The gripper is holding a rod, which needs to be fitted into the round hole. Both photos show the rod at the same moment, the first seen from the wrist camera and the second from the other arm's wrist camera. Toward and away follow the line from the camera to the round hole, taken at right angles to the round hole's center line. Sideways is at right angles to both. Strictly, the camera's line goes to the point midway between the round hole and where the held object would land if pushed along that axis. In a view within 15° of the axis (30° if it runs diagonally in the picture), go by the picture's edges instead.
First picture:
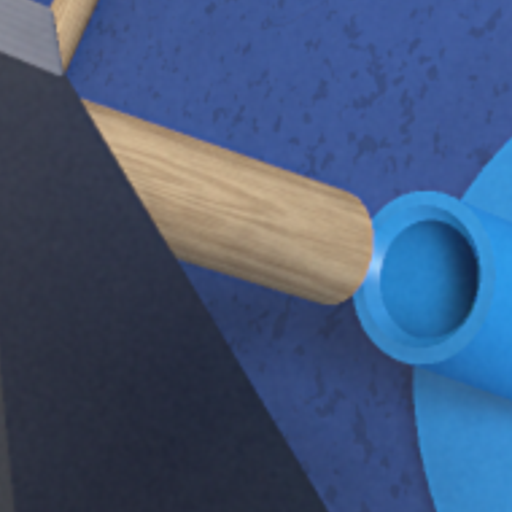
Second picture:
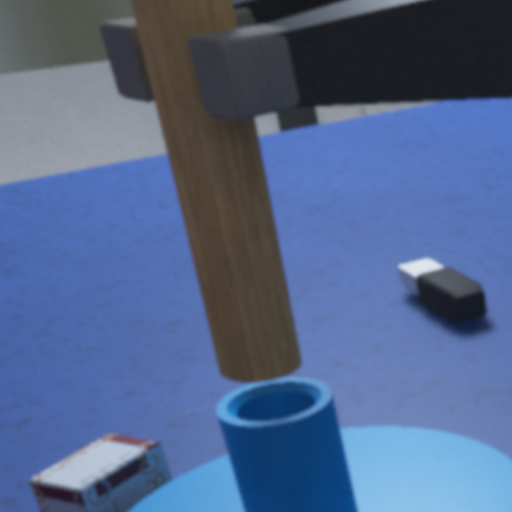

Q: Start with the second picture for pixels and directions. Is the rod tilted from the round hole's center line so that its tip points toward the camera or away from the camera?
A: away
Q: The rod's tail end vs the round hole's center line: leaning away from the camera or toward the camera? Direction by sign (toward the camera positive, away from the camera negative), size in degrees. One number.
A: 3
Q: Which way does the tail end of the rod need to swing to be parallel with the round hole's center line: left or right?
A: left
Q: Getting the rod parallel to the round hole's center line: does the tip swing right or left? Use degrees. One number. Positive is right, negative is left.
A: 2
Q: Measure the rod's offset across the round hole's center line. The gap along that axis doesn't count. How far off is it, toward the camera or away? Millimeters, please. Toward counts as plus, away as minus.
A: +5.5 mm
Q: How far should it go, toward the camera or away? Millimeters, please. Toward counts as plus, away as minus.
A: -5.5 mm
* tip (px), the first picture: [330, 246]
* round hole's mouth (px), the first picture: [418, 274]
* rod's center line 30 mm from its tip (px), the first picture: [163, 190]
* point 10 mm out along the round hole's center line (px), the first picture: [367, 254]
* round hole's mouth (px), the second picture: [274, 400]
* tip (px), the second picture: [261, 365]
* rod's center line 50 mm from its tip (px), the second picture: [213, 143]
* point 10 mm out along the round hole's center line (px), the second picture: [265, 362]
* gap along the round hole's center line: 11.7 mm
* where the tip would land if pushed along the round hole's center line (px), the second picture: [272, 411]
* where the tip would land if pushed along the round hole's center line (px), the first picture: [388, 268]
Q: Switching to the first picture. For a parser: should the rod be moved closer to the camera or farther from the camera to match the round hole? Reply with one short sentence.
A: It should be moved closer to the camera.
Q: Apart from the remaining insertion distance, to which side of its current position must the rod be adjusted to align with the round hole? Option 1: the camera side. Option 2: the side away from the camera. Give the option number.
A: 1
